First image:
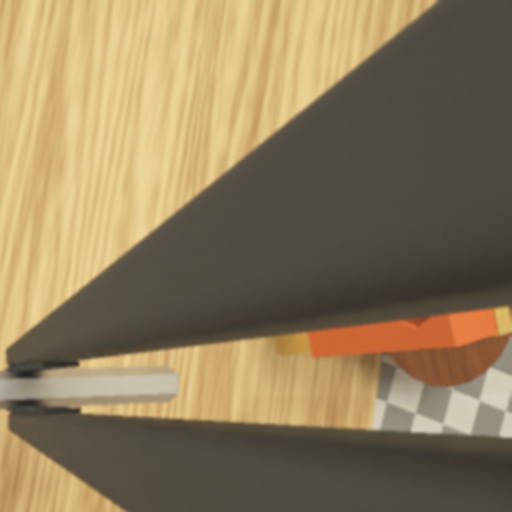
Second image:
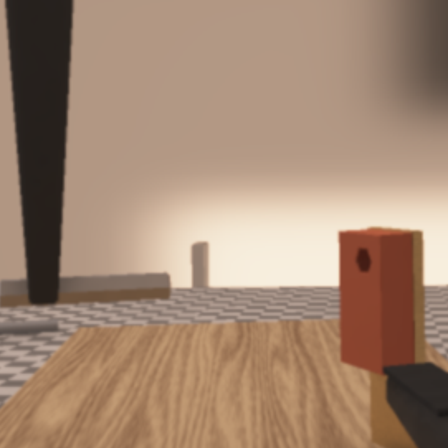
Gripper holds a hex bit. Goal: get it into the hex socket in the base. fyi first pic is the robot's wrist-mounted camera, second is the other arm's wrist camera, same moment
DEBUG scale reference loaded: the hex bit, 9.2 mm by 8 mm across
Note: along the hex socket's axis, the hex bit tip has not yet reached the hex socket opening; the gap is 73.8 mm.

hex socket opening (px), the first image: (412, 309)
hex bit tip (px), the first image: (171, 383)
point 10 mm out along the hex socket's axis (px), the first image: (383, 318)
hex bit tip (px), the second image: (169, 285)
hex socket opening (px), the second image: (363, 260)
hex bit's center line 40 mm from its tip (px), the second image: (38, 291)
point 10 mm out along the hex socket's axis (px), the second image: (339, 262)
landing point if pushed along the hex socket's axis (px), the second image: (363, 268)
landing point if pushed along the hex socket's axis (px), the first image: (403, 311)

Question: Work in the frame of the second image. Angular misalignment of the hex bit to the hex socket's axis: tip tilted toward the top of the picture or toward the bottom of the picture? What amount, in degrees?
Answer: down, 2 degrees

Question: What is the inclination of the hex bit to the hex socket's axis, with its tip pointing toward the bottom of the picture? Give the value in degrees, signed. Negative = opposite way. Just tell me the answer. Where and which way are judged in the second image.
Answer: 2

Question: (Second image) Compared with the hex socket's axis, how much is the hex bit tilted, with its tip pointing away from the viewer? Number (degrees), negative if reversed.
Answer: -14

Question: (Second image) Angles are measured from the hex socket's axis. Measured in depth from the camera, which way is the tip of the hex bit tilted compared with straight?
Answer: Toward the camera

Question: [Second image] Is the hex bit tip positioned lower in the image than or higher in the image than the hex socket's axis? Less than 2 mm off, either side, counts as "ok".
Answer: lower

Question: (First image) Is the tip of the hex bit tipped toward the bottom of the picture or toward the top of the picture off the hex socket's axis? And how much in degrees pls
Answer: down, 14 degrees

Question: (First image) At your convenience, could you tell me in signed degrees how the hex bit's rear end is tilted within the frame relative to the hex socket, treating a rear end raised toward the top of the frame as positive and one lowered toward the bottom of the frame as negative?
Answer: +14°

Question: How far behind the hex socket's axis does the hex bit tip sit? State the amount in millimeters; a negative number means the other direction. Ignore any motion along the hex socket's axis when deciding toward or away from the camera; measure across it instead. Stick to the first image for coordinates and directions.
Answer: 2.8

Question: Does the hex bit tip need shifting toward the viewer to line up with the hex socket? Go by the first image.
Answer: yes
